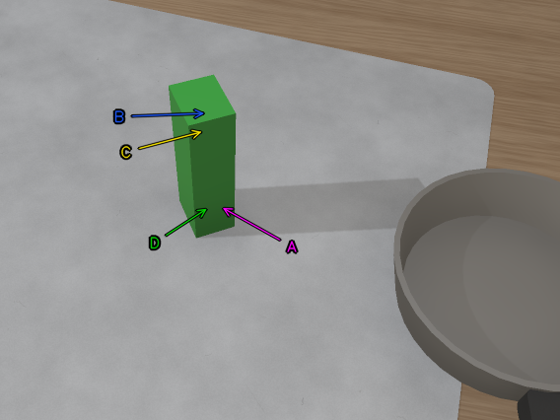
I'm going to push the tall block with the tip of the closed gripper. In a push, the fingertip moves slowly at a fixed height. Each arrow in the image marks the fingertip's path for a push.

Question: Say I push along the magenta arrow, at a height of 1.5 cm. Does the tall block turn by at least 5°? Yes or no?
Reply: No
